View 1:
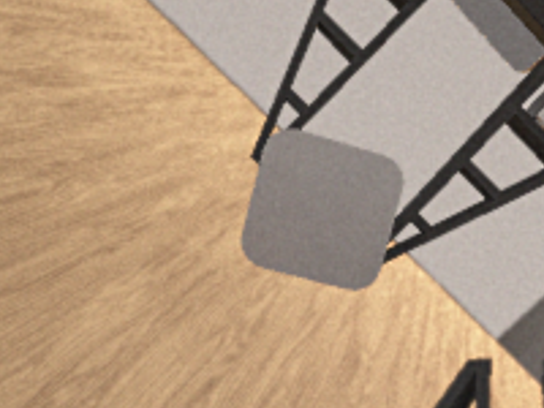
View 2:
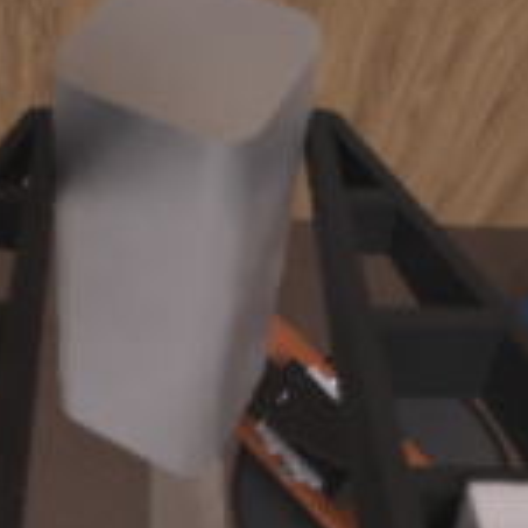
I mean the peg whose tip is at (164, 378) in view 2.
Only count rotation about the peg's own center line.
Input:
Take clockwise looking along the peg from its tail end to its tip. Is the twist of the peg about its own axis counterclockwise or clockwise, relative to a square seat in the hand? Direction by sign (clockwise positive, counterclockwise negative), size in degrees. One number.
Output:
28
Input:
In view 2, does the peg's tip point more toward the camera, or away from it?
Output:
away
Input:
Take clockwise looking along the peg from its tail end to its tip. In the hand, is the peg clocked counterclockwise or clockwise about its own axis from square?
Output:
clockwise
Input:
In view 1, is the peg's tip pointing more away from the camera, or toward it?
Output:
toward
